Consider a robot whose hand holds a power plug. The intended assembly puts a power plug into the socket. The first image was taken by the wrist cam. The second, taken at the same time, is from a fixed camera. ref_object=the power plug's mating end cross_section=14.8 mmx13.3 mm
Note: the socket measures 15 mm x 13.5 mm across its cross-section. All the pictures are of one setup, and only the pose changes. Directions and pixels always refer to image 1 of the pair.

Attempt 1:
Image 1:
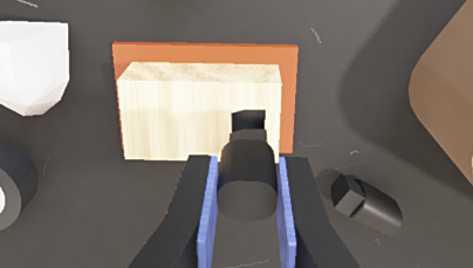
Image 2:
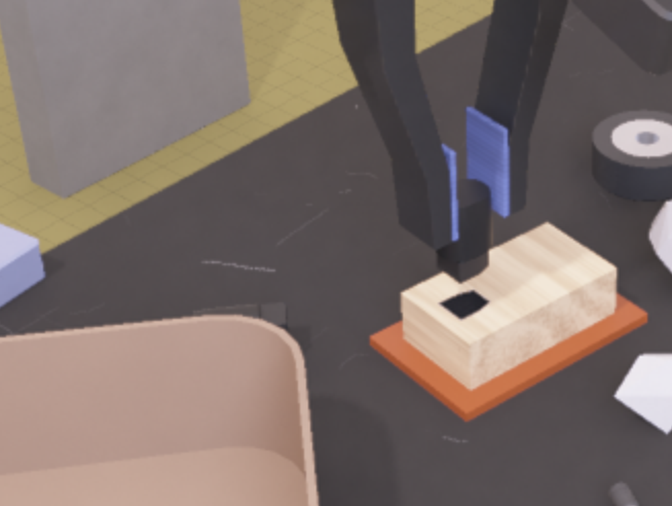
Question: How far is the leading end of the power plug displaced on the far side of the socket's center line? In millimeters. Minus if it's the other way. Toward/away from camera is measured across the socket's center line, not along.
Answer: 0

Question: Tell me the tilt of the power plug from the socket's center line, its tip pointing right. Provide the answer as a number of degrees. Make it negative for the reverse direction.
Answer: 0.0

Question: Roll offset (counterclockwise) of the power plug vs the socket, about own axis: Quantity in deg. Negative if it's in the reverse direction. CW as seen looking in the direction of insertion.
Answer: 0.0

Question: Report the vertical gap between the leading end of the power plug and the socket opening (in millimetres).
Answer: 16 mm

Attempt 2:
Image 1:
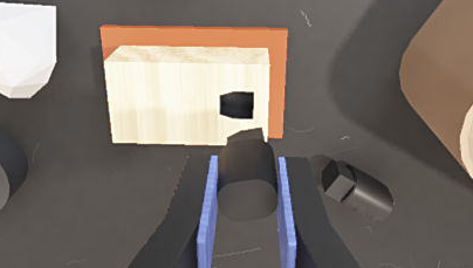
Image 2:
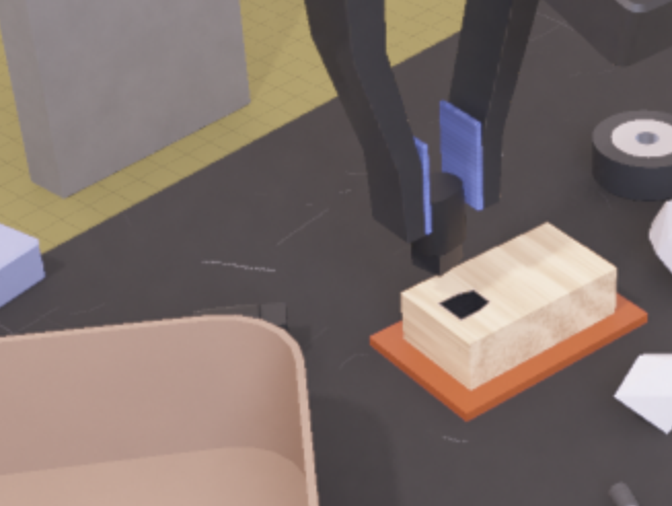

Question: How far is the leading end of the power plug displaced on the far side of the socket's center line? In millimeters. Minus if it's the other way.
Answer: 8

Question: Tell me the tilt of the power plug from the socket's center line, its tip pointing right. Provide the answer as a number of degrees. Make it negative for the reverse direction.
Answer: -0.8

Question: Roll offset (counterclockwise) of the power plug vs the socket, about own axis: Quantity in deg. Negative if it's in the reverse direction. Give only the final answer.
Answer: 11.8

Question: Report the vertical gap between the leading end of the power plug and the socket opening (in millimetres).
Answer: 17 mm
